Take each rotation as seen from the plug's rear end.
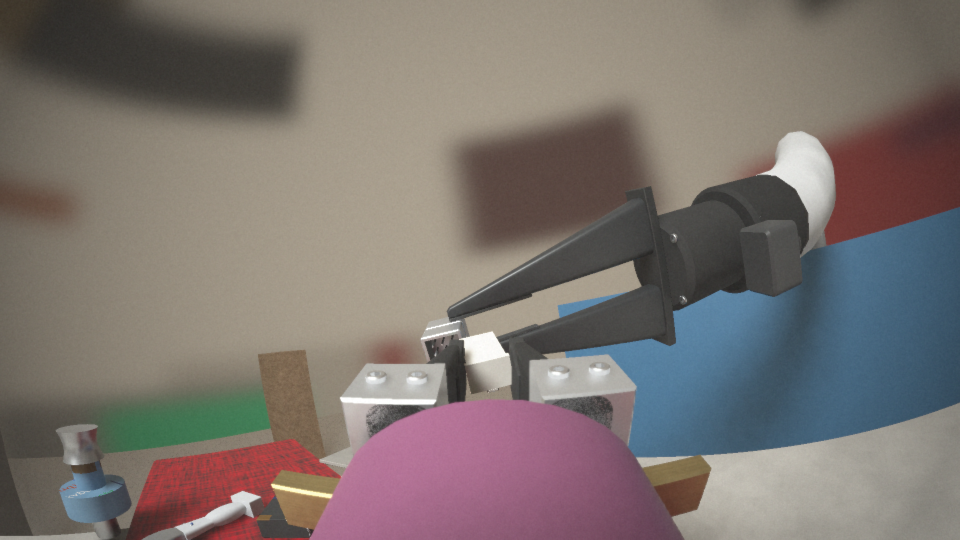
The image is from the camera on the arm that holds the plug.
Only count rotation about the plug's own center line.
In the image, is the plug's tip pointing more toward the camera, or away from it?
Away
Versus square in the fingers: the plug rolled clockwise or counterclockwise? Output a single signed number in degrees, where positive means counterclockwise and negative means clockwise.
9
